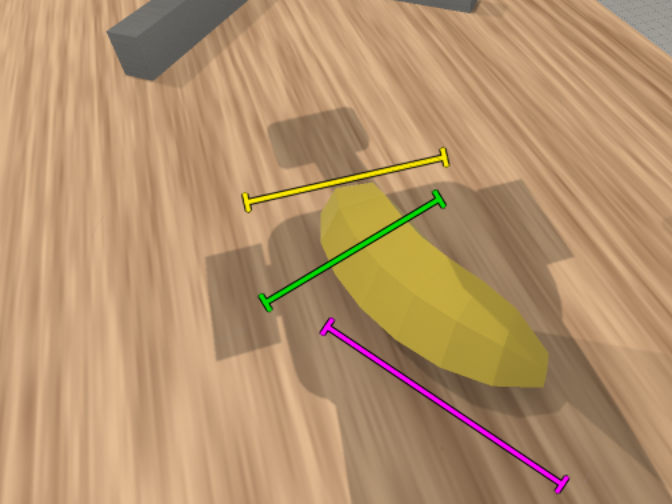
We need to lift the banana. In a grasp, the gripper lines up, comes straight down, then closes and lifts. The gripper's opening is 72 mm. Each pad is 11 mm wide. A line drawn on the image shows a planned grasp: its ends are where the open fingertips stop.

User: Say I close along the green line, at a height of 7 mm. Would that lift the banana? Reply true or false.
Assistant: true
